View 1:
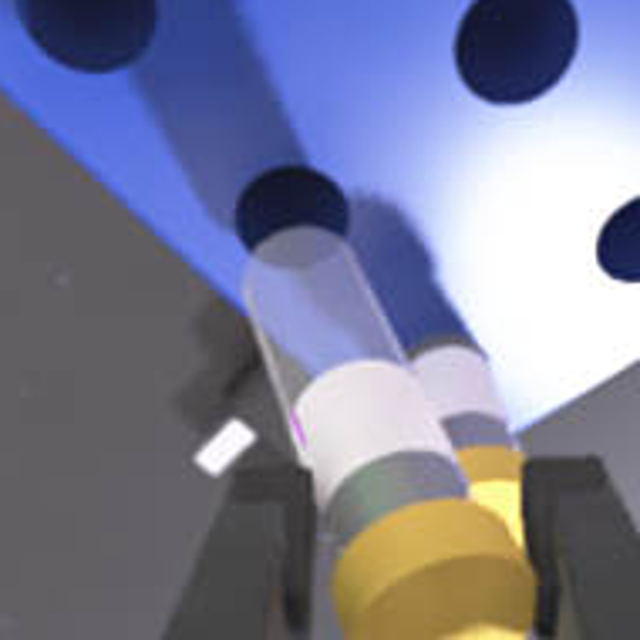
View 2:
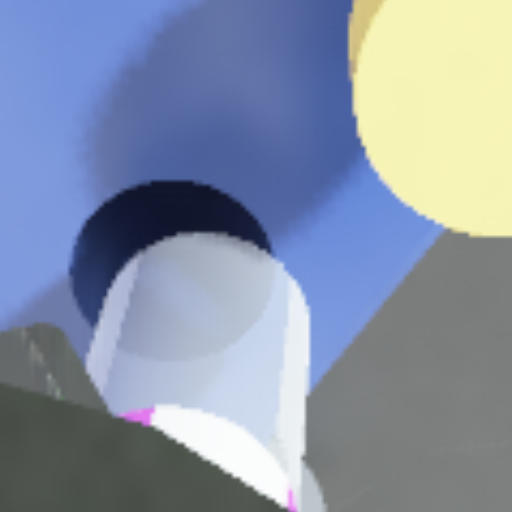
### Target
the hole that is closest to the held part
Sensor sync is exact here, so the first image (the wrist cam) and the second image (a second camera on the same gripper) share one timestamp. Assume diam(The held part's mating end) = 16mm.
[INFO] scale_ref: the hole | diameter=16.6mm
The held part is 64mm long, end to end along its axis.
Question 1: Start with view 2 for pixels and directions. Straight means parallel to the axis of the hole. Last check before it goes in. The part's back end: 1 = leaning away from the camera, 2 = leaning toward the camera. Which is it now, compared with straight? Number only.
2
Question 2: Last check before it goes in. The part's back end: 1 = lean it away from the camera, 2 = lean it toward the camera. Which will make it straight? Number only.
1
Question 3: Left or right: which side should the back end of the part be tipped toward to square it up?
Right
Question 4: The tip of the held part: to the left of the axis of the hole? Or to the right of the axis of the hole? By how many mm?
2.8 mm right
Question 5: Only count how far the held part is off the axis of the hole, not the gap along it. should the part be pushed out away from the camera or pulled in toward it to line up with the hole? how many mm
pushed out away from the camera, 1.0 mm
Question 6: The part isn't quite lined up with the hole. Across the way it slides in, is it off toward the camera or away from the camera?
toward
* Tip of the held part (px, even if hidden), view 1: (298, 276)
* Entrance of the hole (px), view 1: (292, 219)
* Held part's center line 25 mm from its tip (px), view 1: (344, 384)
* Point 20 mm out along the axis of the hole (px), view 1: (303, 298)
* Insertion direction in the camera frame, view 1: [-0.12, -0.70, 0.70]
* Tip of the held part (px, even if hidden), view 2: (205, 327)
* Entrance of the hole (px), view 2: (171, 273)
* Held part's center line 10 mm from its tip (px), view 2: (195, 382)
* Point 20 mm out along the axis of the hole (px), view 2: (165, 408)
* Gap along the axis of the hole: 10.2 mm
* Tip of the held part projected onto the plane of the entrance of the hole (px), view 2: (207, 262)
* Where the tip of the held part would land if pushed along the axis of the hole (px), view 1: (293, 238)
